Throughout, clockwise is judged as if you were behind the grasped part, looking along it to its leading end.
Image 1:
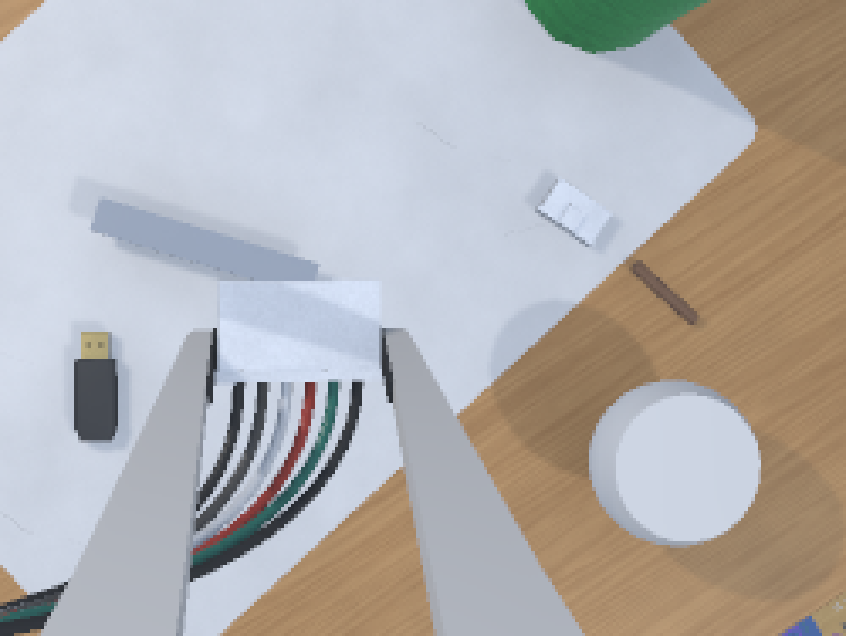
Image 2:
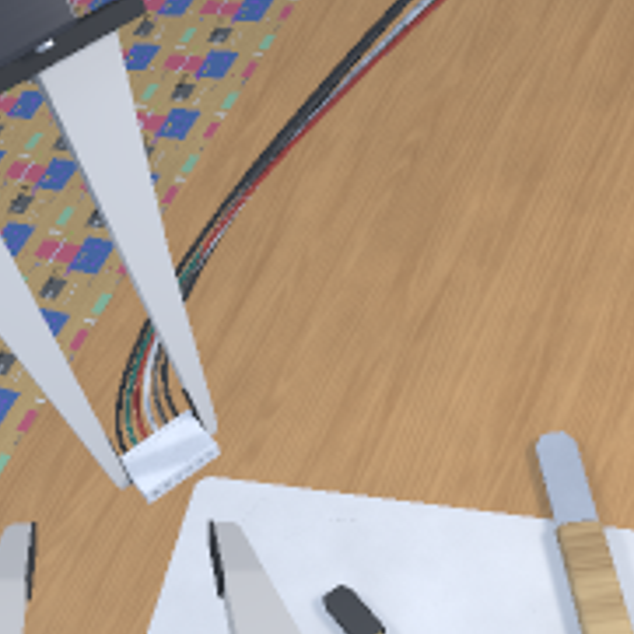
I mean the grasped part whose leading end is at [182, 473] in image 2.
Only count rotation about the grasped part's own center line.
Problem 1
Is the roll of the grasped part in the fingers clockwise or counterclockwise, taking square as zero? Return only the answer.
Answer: Clockwise
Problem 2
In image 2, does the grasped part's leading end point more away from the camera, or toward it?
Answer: Toward
